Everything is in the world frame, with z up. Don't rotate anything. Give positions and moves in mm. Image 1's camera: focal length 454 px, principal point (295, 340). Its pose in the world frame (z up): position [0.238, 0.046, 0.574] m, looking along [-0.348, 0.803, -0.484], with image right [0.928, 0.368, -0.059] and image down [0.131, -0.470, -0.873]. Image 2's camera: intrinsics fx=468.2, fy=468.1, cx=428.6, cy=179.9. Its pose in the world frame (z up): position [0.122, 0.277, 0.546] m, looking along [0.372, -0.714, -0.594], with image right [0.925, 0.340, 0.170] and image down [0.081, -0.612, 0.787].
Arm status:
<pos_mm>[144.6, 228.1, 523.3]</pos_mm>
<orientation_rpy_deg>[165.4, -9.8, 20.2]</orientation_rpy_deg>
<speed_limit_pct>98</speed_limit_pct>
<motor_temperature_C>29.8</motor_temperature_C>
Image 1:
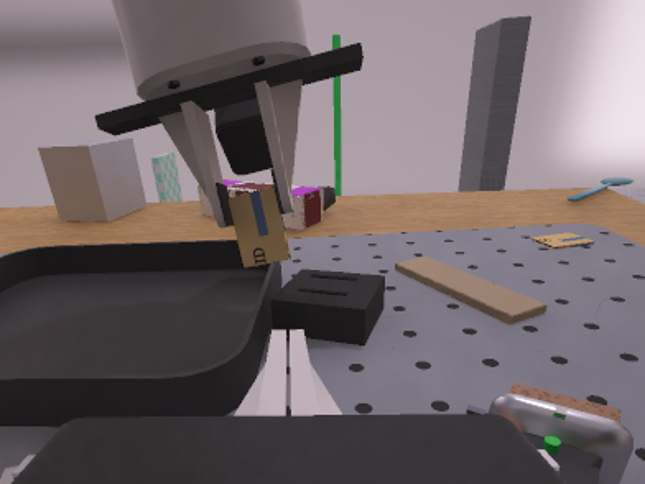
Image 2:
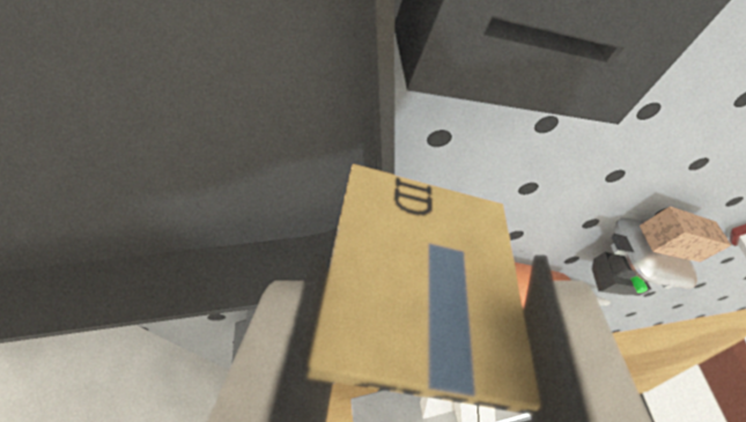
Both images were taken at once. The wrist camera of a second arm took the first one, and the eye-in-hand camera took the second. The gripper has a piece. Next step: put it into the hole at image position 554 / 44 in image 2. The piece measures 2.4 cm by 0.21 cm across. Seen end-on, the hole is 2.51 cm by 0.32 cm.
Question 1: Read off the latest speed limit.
98%
